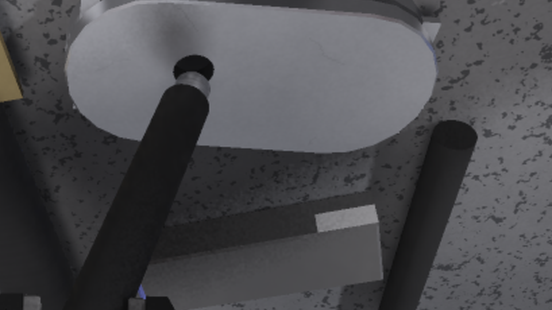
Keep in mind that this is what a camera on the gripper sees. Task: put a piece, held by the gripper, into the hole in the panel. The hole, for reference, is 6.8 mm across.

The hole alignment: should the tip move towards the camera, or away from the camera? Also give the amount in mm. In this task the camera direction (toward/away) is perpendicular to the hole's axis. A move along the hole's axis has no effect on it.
Towards, 1.7 mm

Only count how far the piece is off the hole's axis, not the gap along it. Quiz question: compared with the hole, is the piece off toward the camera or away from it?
Away from it

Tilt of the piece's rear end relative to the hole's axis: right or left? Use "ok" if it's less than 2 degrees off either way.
Left

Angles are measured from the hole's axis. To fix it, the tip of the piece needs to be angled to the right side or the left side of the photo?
It needs to be angled to the left side.

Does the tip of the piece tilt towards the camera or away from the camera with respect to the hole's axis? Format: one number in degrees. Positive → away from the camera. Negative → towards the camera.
10
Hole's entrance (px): (193, 71)
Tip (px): (193, 86)
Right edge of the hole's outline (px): (214, 69)
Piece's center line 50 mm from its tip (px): (102, 295)
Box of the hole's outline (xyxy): [173, 54, 214, 86]
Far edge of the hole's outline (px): (194, 86)
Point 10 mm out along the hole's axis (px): (196, 112)
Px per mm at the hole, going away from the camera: 4.7
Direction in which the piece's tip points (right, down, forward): [0.29, -0.67, 0.69]
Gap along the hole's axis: 1.9 mm
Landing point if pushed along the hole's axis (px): (192, 79)
